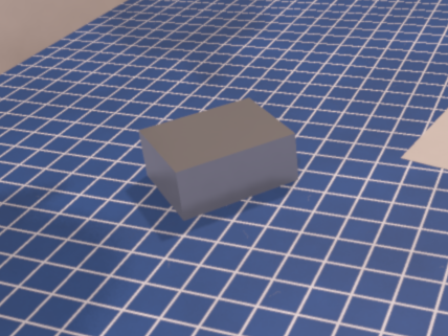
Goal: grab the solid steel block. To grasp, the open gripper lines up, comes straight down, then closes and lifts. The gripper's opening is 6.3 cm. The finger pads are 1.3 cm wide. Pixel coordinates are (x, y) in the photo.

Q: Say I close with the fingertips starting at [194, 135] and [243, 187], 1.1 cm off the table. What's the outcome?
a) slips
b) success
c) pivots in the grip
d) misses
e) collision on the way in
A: b
